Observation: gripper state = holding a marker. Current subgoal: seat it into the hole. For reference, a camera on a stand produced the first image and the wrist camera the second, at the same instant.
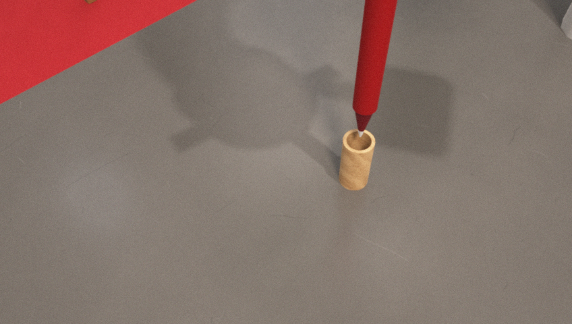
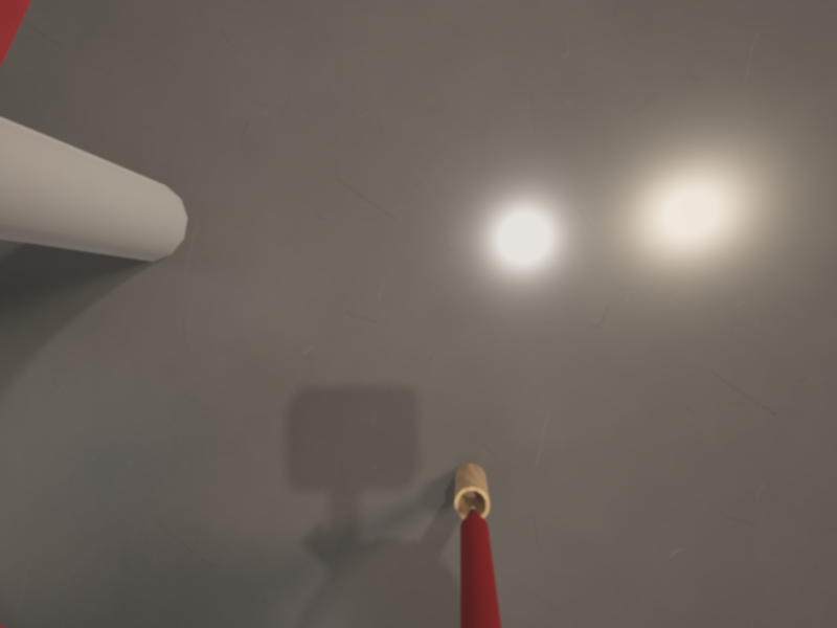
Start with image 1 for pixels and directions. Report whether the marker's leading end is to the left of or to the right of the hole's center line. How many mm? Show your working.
Leading end at [360, 136], hole at [359, 140]
Gap along the axis ≈ 4.2 mm
Pushed straight in, it lands at [359, 141]
Its miss has a component of 0.5 px right
Scale that way ≈ 1.81 px/mm
Offset = 0.5 / 1.81 = 0.3 mm
=> Right, 0.3 mm
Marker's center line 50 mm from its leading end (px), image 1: [371, 64]
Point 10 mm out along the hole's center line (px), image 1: [360, 128]
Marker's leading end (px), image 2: [472, 507]
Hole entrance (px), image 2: [472, 504]
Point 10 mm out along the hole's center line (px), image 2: [472, 512]
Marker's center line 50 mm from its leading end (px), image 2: [476, 560]
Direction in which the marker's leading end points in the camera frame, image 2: [0.09, -0.01, 1.00]
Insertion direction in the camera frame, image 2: [0.09, -0.01, 1.00]
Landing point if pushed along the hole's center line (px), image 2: [472, 503]

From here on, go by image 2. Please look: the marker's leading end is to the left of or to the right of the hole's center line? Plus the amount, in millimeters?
Right, 0.3 mm
